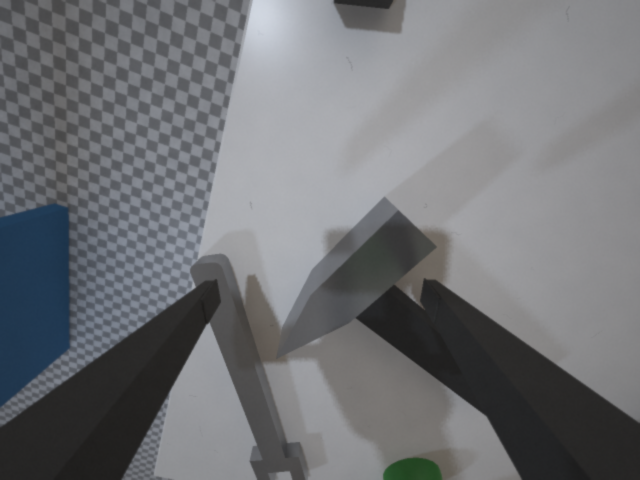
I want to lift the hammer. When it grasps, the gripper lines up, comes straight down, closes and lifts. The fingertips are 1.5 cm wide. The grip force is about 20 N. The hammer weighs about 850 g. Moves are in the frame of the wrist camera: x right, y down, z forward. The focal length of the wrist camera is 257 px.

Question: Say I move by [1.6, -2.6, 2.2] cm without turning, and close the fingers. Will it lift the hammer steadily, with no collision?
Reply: No

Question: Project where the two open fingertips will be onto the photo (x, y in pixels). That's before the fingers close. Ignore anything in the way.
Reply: [259, 242] and [433, 241]

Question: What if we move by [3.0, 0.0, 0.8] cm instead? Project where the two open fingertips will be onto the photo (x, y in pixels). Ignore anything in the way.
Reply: [276, 287] and [467, 286]

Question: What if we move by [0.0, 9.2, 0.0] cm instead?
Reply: [219, 461] and [421, 461]

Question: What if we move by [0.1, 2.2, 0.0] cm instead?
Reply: [221, 330] and [423, 329]

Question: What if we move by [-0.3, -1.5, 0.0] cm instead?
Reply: [214, 262] and [416, 261]

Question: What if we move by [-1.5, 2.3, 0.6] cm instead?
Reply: [197, 329] and [390, 328]

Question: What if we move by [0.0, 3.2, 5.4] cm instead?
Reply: [247, 319] and [392, 318]
